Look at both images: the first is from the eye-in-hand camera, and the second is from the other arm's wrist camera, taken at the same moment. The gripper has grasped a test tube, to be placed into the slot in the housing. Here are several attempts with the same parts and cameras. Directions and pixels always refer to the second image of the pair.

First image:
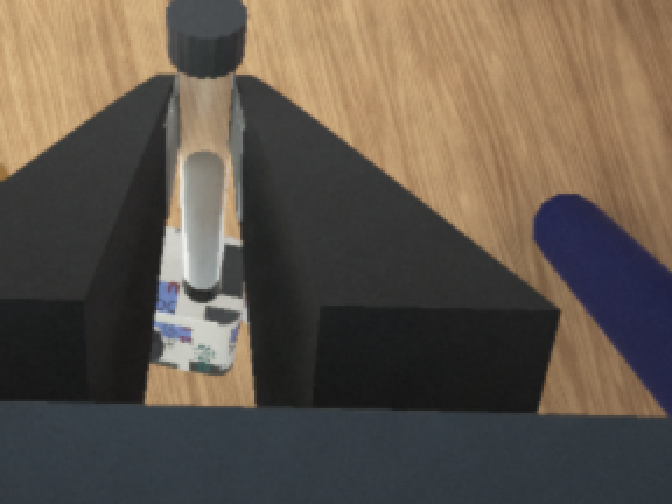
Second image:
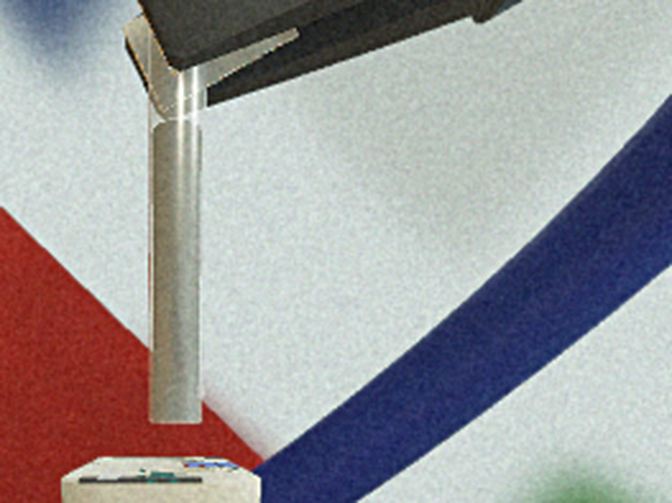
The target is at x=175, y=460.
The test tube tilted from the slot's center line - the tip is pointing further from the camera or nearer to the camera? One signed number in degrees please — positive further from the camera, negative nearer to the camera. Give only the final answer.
0

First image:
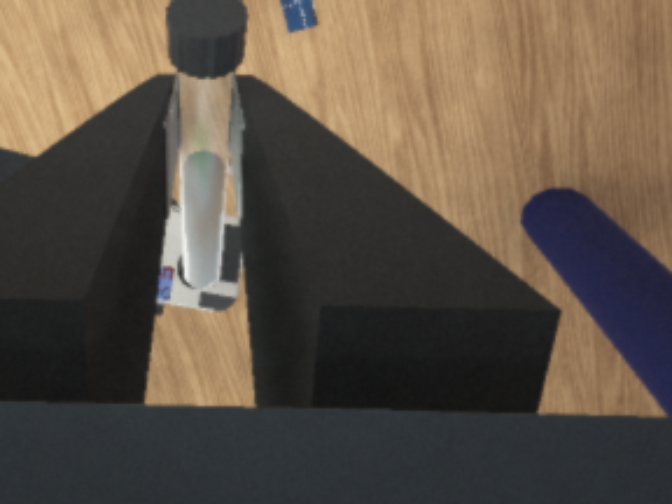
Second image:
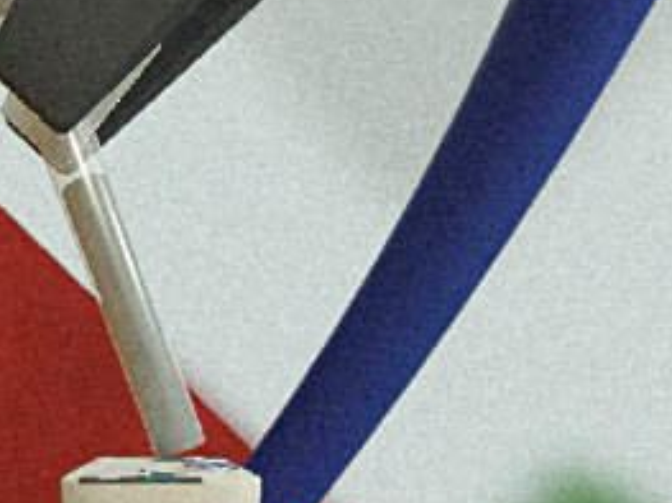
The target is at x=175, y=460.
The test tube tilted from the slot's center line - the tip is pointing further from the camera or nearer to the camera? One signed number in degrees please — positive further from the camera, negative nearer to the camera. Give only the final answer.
2

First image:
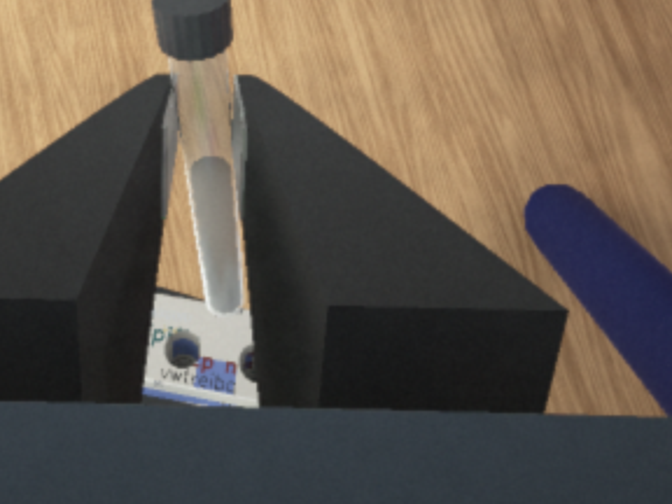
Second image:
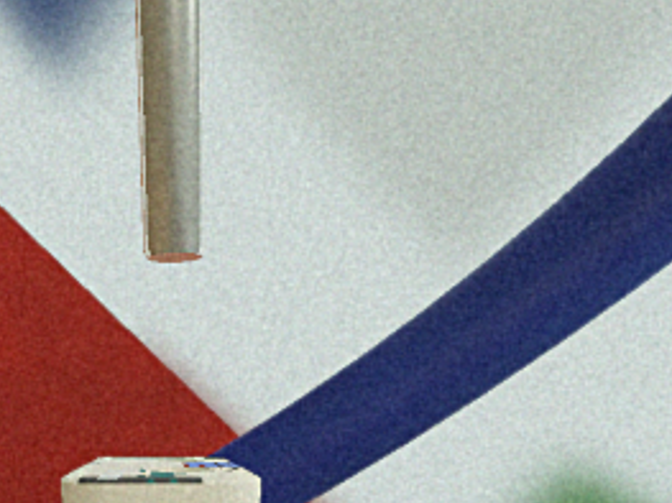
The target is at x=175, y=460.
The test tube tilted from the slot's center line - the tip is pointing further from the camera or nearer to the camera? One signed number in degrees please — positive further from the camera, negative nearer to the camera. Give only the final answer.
6

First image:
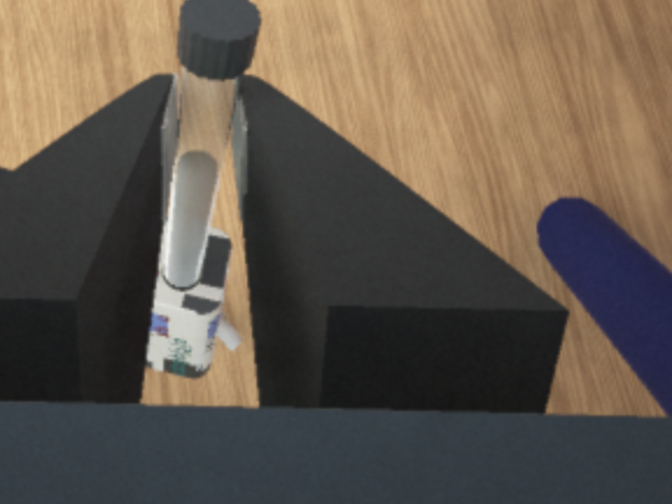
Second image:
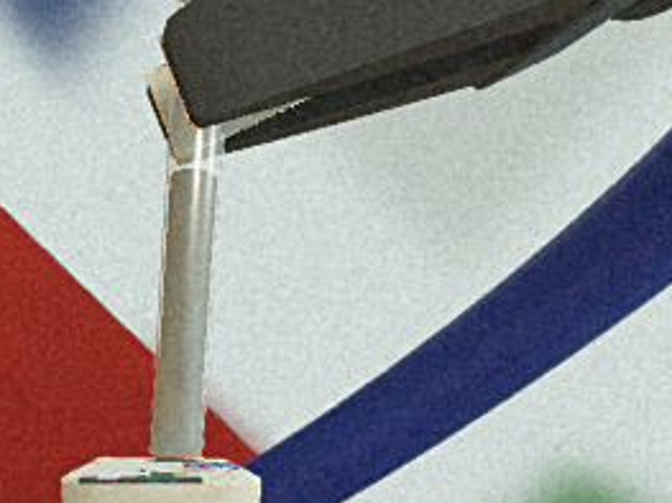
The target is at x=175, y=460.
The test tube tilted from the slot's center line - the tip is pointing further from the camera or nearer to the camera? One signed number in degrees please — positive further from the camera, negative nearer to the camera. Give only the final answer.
-3

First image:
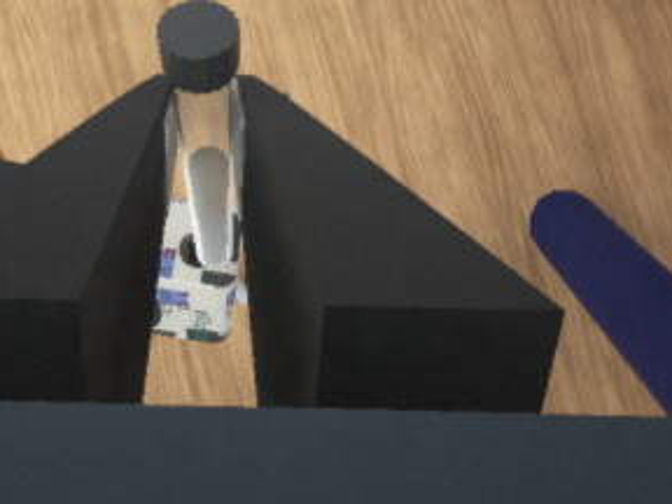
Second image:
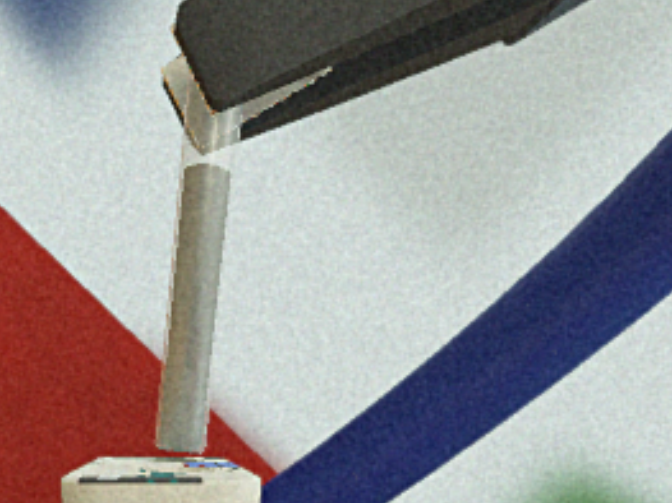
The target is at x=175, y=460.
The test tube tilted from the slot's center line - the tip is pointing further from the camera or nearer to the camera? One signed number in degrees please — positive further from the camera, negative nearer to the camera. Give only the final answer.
2

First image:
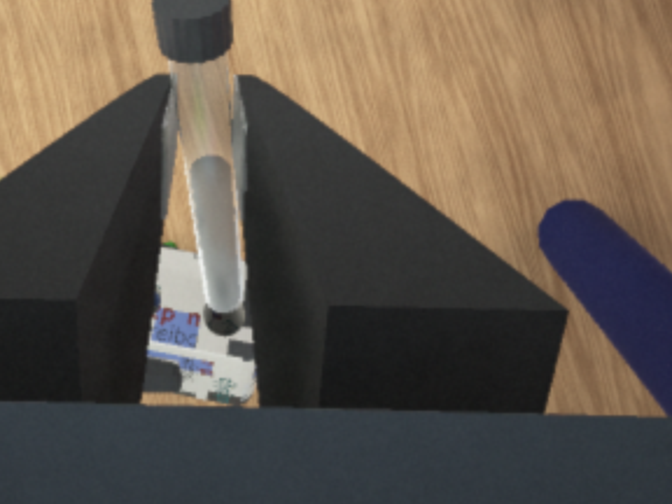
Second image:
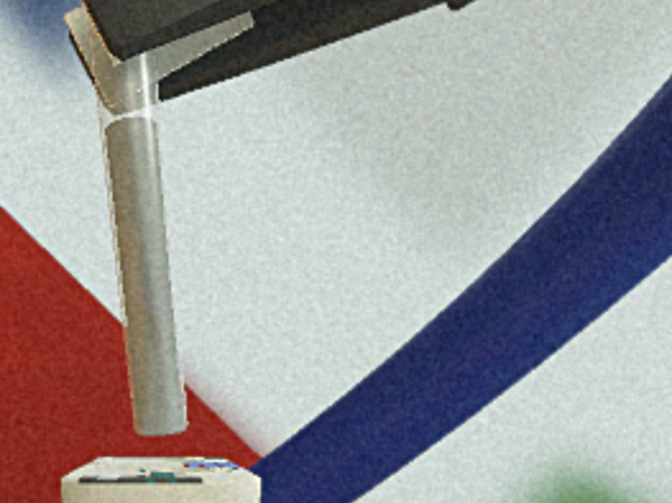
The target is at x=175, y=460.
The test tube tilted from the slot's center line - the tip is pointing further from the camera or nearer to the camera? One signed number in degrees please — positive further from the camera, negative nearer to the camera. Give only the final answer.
6
